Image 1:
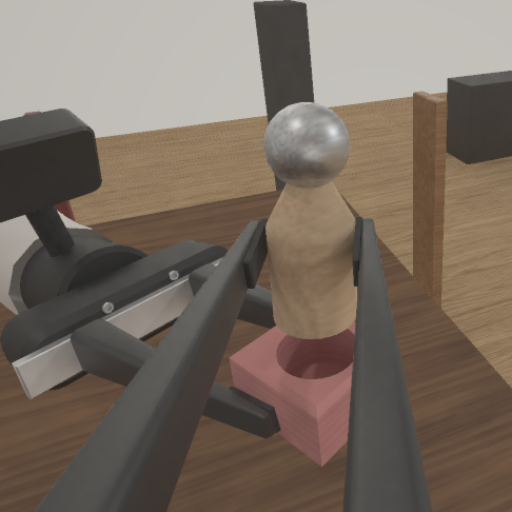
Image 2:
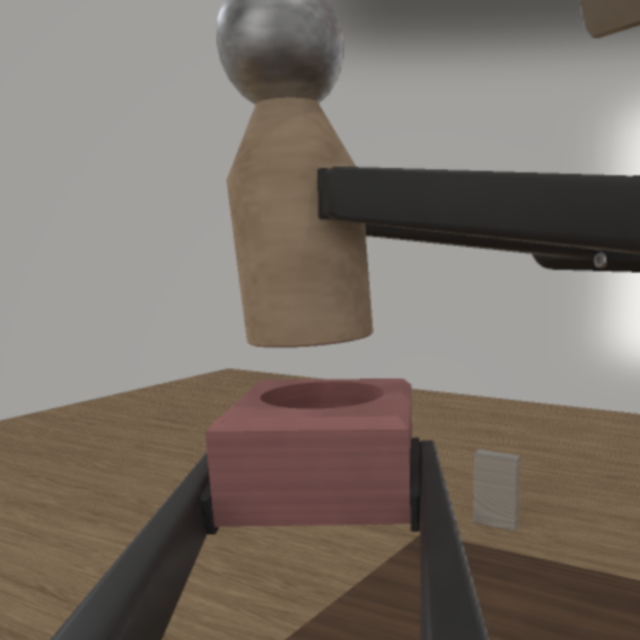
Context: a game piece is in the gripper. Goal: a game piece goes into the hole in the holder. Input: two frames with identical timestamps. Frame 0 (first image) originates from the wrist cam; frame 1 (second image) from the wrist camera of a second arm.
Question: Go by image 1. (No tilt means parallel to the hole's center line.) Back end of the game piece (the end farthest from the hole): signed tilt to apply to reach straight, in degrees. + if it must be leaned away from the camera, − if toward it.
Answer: -2°
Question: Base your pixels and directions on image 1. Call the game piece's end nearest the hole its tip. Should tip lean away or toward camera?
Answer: away
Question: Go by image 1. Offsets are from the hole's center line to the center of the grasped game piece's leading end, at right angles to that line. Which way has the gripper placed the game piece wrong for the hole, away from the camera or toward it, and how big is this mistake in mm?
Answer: Away from the camera, 2 mm.
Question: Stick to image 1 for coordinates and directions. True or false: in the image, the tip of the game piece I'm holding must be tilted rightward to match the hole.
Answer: True
